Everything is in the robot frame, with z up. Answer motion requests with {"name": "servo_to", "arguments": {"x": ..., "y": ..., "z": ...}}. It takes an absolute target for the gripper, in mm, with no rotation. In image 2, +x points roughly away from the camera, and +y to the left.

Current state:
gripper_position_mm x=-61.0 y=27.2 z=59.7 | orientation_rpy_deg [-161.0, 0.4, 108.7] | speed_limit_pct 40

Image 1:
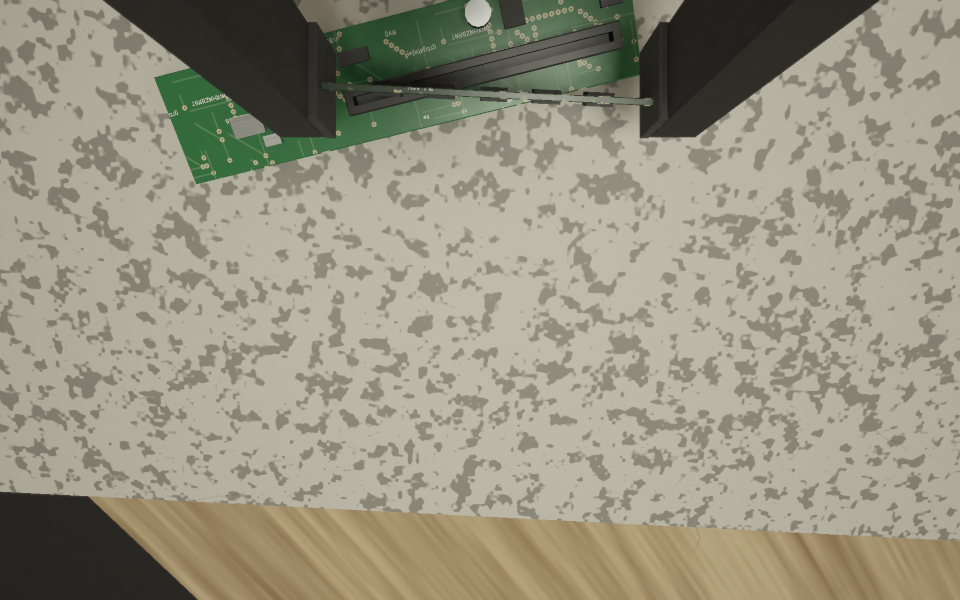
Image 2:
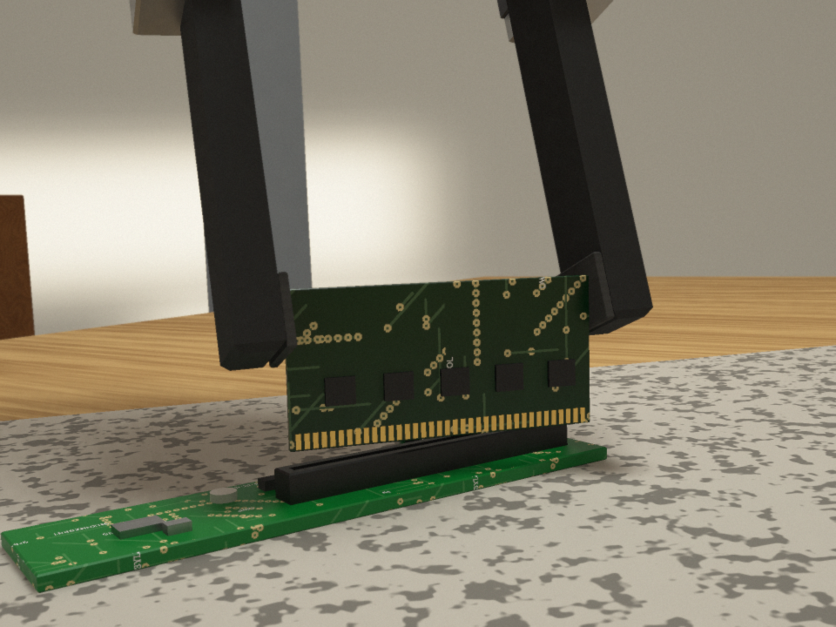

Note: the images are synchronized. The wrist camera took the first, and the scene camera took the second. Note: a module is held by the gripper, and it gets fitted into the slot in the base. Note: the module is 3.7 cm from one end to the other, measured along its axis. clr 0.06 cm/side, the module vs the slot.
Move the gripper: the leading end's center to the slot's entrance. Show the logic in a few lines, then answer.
Now at x=-61.0 y=27.2 z=59.7
Move by x=5.9 y=3.2 z=-2.6
x: -61.0 + 5.9 = -55.1
y: 27.2 + 3.2 = 30.4
z: 59.7 - 2.6 = 57.1
Final answer: {"name": "servo_to", "arguments": {"x": -55.1, "y": 30.4, "z": 57.1}}
